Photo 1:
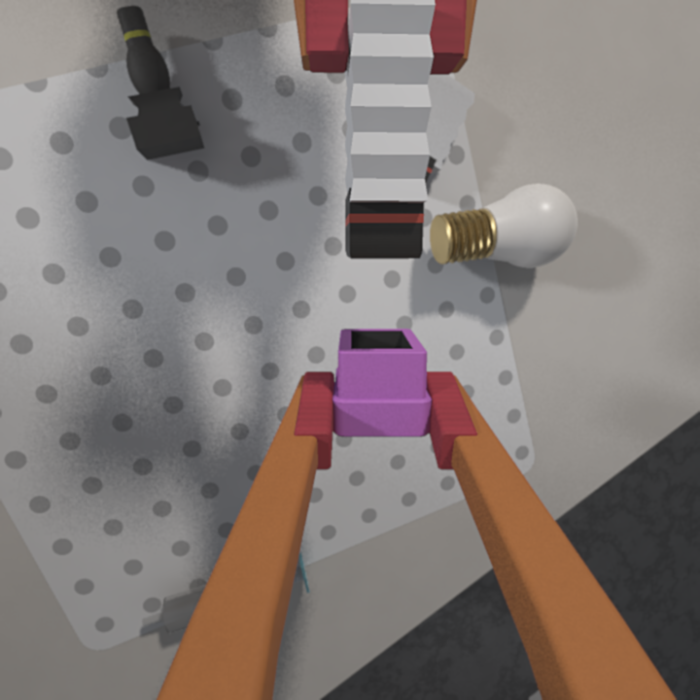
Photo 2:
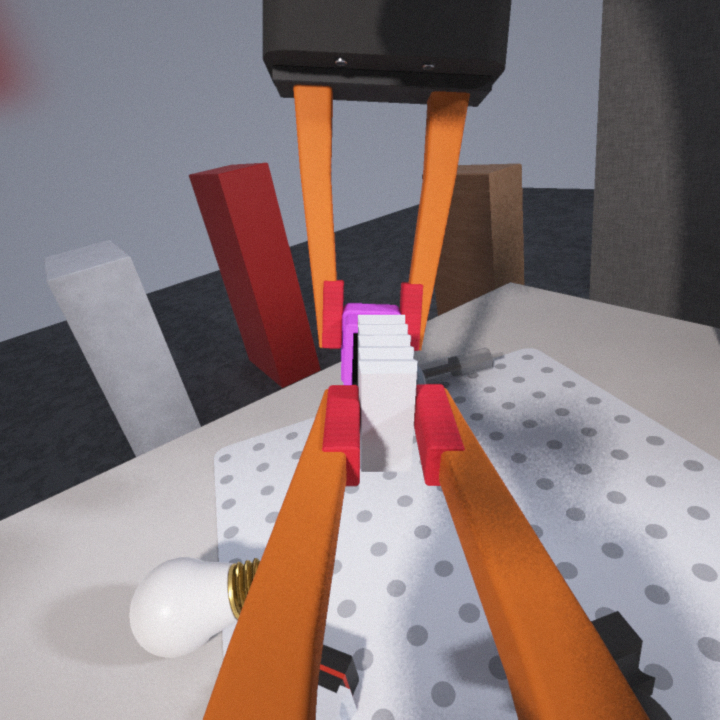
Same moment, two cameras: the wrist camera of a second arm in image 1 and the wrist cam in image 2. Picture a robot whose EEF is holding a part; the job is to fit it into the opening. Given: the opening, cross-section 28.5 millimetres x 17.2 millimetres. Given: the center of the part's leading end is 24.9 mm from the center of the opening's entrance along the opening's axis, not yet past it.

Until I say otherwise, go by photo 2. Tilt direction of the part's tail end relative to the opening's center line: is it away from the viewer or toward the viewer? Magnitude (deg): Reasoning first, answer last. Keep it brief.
If it were straight, the part would be seen about 25° from end-on
It's seen about 25° from end-on
Its tail end leans 25 - 25 = 0°
Answer: 0°
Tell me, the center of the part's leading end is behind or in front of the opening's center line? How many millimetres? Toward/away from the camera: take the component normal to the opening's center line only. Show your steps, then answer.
Photo 2: tip at (379, 348), opening at (371, 362)
Photo 1: tip at (379, 257), opening at (379, 338)
Let g be the gap along the axis, d the offset away from photo 2's camera, and s the offset to the right in photo 2
s ≈ 3.8 mm
In photo 2 it looks -5.2 mm out along the axis: 0.45 g + 0.89 d - 0.02 s = -5.2
In photo 1 it looks 20.7 mm out along the axis: 0.98 g + 0.19 d - 0.04 s = 20.7
Solving: g = 24.8 mm, d = -18.3 mm
Answer: In front, 18.3 mm
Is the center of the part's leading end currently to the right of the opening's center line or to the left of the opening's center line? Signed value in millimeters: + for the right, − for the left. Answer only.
3.8
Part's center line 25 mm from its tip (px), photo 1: (380, 152)
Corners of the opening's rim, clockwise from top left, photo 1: (350, 330), (402, 330), (413, 349), (351, 349)
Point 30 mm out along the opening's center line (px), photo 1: (380, 237)
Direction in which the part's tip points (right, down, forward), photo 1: [0.00, 0.98, 0.22]
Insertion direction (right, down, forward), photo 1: [0.00, 0.98, 0.22]
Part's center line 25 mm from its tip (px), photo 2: (382, 379)
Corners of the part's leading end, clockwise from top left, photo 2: (358, 316), (400, 316), (398, 377), (358, 378)
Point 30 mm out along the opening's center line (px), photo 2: (373, 396)
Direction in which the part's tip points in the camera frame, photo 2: [-0.01, -0.44, 0.90]
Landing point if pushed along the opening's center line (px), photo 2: (376, 323)
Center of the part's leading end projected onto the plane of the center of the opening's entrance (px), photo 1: (378, 352)
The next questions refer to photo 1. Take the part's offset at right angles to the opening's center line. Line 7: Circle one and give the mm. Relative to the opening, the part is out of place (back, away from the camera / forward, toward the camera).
Forward, toward the camera, 18.7 mm
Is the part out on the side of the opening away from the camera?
No
